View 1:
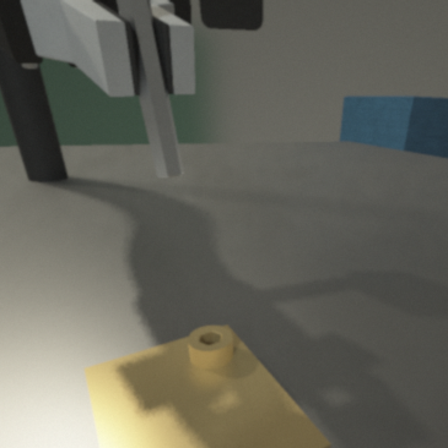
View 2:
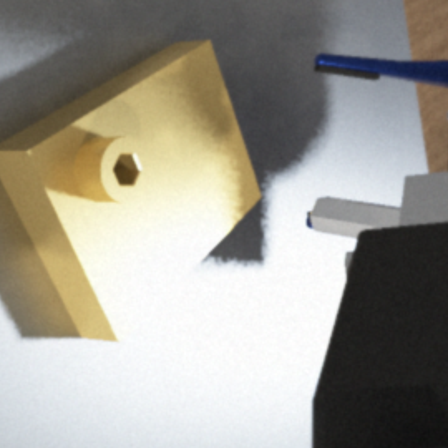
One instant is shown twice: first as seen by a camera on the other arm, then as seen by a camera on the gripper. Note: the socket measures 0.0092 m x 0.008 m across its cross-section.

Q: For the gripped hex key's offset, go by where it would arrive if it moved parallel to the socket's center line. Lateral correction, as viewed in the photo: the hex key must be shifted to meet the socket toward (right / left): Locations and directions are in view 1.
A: Right
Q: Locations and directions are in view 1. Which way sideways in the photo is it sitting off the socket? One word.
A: left
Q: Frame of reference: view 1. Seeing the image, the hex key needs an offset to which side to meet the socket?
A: The right
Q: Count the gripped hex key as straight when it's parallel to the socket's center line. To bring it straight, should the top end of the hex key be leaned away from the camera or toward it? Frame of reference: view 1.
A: Lean it 4 degrees toward the camera.
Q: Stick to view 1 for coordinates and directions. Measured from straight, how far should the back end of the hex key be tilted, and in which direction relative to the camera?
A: 4°, toward the camera
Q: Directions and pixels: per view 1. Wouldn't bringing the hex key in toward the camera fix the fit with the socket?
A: Yes
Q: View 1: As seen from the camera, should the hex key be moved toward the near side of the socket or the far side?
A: near
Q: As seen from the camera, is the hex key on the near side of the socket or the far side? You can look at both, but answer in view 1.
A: far
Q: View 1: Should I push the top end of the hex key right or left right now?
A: Right
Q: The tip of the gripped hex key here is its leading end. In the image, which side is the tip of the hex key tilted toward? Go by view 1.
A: Right
